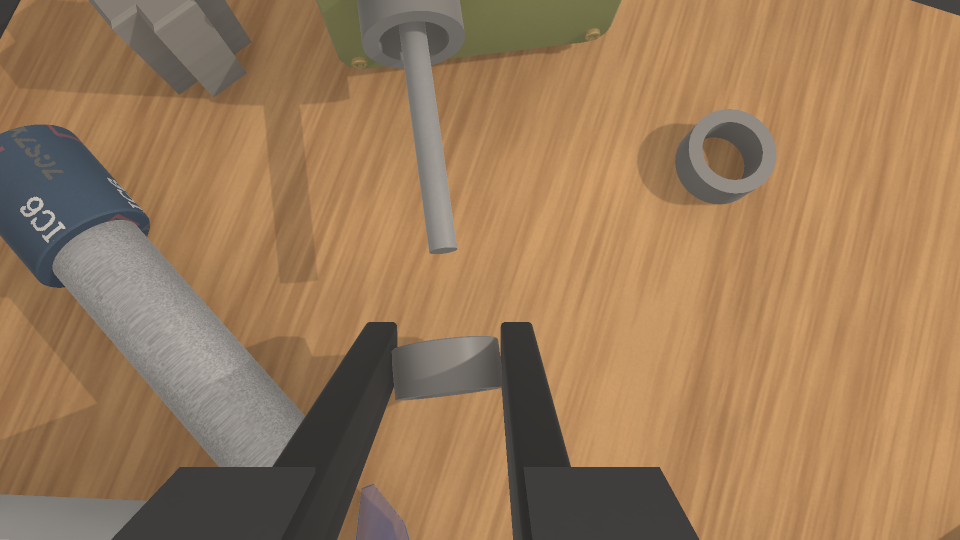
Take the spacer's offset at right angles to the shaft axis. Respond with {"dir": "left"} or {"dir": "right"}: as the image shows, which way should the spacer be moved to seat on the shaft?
{"dir": "right"}
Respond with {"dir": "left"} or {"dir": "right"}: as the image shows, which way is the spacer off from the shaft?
{"dir": "left"}
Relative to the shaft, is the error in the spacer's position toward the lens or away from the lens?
Away from the lens
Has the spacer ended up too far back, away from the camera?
Yes
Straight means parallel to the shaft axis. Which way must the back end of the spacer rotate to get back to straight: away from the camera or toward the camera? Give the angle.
Away from the camera, 4°
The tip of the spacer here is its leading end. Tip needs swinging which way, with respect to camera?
Toward the camera.
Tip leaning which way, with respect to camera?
Away from the camera.
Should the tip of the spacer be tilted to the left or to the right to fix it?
The tip should be tilted to the left.
